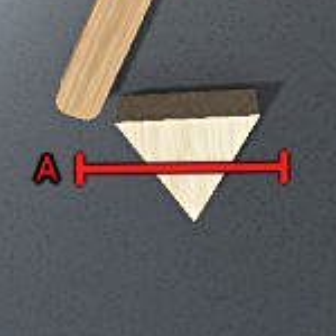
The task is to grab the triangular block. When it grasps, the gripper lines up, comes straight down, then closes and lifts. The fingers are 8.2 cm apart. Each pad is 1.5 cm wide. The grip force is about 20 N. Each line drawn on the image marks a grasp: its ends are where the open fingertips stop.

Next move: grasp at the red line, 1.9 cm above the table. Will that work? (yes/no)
no
